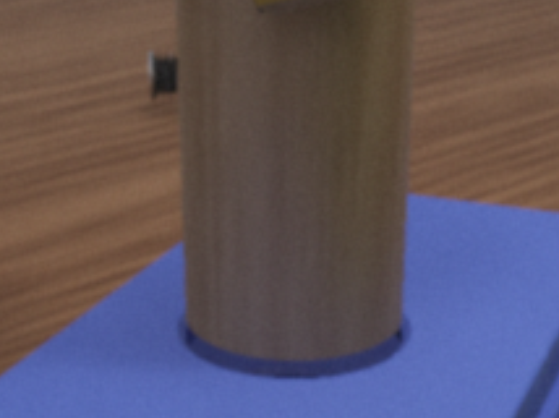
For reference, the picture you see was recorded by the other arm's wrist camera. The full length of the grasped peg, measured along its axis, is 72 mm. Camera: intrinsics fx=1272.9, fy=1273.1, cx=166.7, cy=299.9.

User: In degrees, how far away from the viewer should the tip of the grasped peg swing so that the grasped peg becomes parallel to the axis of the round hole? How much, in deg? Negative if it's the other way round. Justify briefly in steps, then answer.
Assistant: Tip at (293, 312)
30 mm back along its center line: (294, 103)
If it were straight, that would be at (294, 103)
The difference has a component of 0.0 px toward the viewer
At about 2.02 px/mm, that's 0.0 / 2.02 = 0.0 mm
Its back end leans asin(0.0 / 30) = 0° that way
Answer: 0
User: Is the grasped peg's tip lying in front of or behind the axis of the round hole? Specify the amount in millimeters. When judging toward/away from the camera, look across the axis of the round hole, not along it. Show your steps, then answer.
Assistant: Tip at (293, 312), round hole at (293, 325)
Gap along the axis ≈ 2.1 mm
Pushed straight in, it lands at (293, 325)
Its miss has a component of 0.2 px toward the viewer
Scale that way ≈ 3.0 px/mm
Offset = 0.2 / 3.0 = 0.1 mm
Answer: 0.1 mm in front
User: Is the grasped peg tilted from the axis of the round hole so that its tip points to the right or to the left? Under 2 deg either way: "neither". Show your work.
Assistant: Tip at (293, 312)
30 mm back along its center line: (294, 103)
If it were straight, that would be at (294, 103)
The difference has a component of 0.0 px to the right
At about 7.69 px/mm, that's 0.0 / 7.69 = 0.0 mm
Its back end leans asin(0.0 / 30) = 0° that way
Answer: neither
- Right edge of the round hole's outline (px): (402, 326)
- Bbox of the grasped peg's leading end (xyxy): [185, 271, 402, 360]
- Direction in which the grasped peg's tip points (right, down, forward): [0.04, 0.91, 0.40]
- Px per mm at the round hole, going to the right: 7.1
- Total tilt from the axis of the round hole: 0 deg
